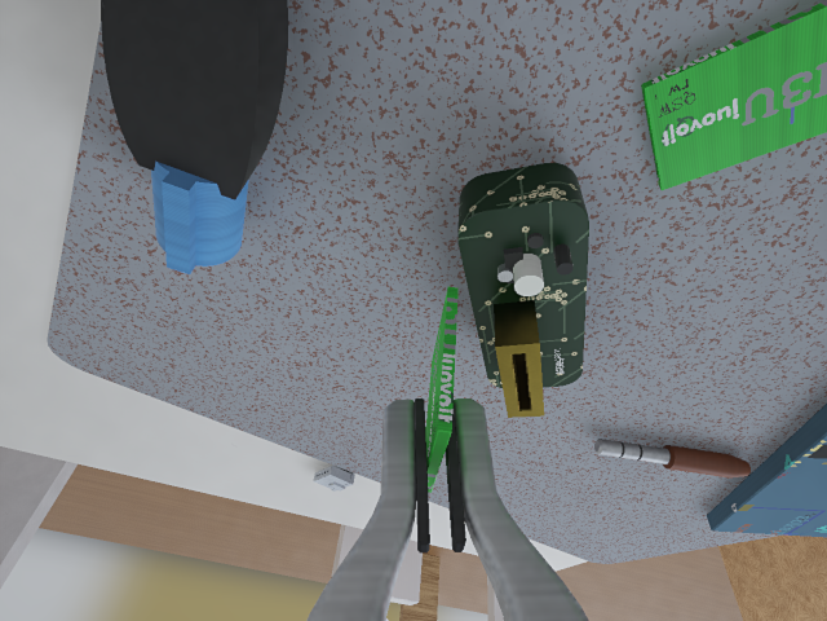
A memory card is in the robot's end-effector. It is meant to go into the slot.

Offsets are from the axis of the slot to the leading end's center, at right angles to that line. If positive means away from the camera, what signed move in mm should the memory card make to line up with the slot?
+24.2 mm
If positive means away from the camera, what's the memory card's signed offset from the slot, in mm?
-24.2 mm
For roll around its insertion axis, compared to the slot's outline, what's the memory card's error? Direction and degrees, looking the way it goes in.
Clockwise 20°
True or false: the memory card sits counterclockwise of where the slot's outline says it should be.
False.
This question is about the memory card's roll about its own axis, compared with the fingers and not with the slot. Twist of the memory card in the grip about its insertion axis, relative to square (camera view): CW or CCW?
CW
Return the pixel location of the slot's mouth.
[522, 384]
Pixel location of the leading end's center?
[444, 326]
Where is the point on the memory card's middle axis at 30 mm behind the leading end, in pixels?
[434, 455]
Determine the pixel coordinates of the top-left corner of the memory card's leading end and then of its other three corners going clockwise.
[447, 285], [458, 287], [440, 360], [432, 359]
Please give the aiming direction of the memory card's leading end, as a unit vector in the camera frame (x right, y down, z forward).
[0.09, -0.74, 0.67]
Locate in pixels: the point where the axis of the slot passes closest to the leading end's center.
[522, 389]
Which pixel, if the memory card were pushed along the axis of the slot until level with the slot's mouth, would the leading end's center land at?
[444, 321]
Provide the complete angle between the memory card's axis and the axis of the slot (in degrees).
1°
